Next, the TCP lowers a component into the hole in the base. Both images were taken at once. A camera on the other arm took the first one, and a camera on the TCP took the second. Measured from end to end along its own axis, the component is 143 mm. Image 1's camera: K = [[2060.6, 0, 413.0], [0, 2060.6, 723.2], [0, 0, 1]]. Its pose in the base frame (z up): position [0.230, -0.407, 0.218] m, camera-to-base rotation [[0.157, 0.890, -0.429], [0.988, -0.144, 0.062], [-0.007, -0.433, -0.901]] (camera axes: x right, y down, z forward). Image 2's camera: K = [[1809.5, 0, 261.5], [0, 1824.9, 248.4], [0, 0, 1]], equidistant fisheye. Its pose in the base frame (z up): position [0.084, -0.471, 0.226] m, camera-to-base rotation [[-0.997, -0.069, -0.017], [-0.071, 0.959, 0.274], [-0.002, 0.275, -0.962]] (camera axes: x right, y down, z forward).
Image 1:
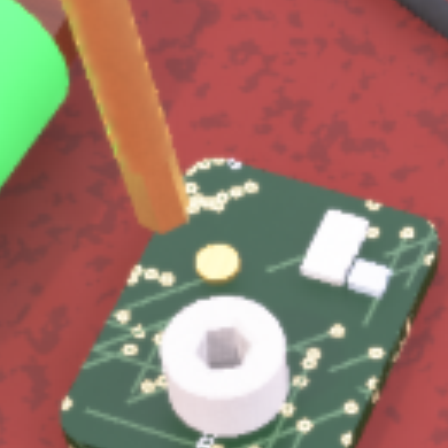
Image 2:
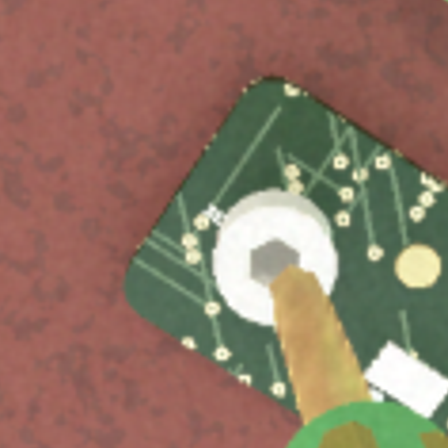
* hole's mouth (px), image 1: [222, 345]
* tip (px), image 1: [165, 214]
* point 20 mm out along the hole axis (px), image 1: [206, 238]
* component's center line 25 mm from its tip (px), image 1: [110, 47]
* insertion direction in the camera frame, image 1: [0.01, 0.43, 0.90]
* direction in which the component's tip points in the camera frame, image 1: [0.12, 0.46, 0.88]
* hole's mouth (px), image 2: [275, 266]
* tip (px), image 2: [295, 291]
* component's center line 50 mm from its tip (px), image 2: [338, 412]
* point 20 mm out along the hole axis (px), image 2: [276, 317]
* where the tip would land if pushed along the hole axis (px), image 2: [292, 235]
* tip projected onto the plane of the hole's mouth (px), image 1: [186, 337]
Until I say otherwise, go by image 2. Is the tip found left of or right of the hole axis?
right
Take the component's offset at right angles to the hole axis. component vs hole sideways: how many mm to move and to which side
2 mm, left
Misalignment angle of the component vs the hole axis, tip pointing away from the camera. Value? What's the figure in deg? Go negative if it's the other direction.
5.6
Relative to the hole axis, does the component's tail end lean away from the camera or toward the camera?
toward
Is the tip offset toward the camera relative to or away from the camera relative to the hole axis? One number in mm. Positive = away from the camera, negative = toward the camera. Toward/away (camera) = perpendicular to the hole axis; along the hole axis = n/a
-4
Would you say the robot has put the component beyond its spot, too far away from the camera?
No
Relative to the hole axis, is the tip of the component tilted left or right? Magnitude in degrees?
left, 3.5°
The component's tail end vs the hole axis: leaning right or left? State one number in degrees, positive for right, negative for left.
3.5
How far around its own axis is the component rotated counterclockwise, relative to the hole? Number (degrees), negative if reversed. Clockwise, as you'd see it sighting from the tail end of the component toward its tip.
18.3
